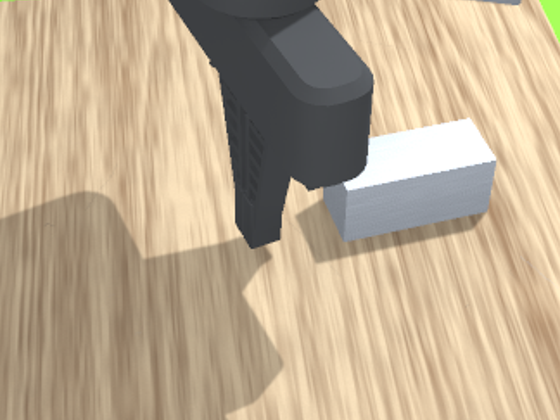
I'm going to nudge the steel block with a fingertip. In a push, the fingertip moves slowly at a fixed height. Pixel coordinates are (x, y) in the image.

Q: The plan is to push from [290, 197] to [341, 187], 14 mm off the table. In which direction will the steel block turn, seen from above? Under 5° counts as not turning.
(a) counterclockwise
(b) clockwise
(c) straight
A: c
